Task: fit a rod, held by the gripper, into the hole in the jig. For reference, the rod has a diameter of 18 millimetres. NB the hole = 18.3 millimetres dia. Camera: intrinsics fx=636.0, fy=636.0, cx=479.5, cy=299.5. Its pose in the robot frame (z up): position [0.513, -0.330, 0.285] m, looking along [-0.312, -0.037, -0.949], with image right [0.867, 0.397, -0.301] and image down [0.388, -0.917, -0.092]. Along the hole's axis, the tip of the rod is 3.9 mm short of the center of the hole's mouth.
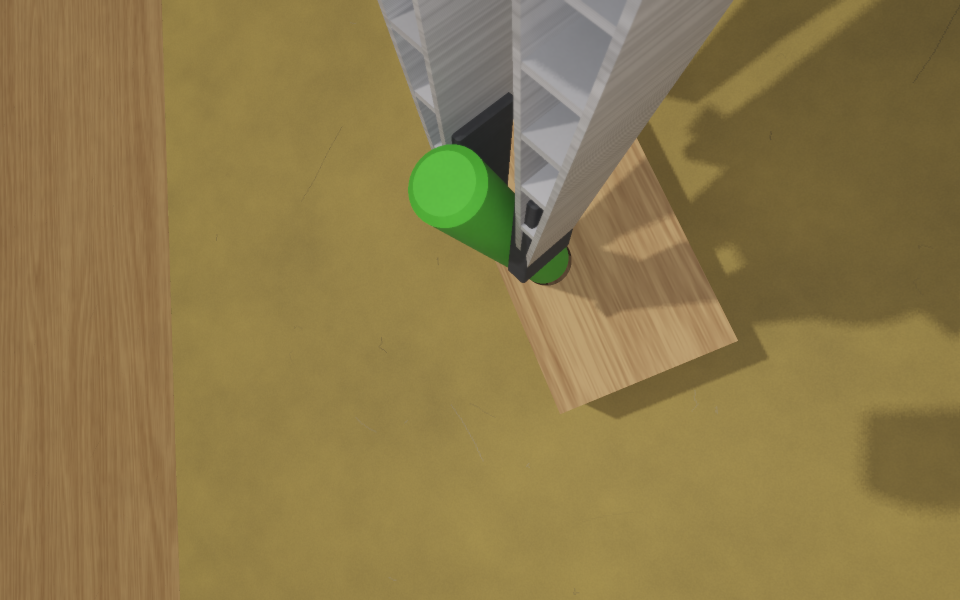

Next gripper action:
It's lined up and straight, so guide it straight in.
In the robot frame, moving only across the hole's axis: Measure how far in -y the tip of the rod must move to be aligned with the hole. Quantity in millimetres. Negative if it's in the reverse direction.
0.0
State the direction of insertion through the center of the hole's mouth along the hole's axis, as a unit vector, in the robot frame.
[0.00, 0.00, -1.00]
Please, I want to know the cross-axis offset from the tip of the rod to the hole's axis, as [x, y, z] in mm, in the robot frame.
[0.0, 0.0, 0.0]
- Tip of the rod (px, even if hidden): (544, 259)
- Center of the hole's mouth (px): (546, 261)
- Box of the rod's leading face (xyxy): [525, 240, 563, 278]
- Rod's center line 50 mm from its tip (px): (509, 232)
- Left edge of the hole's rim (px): (522, 262)
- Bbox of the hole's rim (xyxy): [522, 236, 571, 285]
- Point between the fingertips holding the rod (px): (507, 228)
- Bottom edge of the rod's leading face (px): (544, 278)
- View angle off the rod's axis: 15 degrees
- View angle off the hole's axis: 15 degrees
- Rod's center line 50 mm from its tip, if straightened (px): (508, 232)
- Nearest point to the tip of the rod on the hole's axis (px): (544, 259)
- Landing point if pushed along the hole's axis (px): (546, 261)
